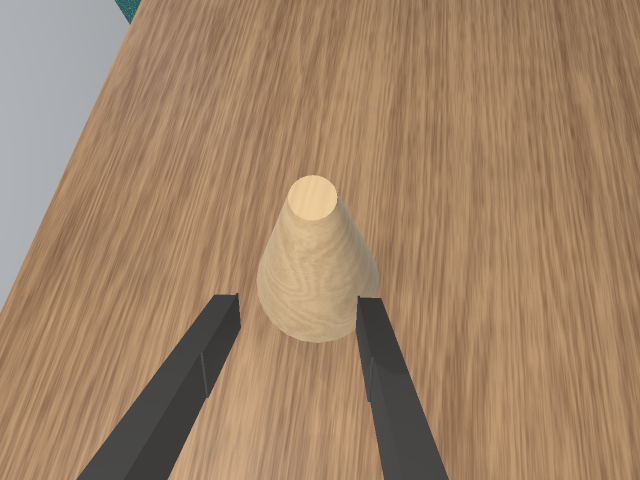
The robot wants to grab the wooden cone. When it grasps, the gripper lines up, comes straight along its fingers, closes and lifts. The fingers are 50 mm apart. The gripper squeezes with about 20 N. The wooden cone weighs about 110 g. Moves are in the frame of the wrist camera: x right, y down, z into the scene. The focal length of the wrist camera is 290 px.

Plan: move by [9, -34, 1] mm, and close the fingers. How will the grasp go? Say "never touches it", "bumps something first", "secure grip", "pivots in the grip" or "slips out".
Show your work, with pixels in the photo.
Open fingertips: [260, 232] and [376, 234]
Their height above the table: 55 mm
Way in: clear.
The fingers overlap it by 46 mm from their tips.
Width at the pads: 44 mm
Once gripped, the pads press on it about 15° from head-on.
Weight: about 110 g
Center of mass: [317, 266]
The pads can hold that.
Answer: secure grip
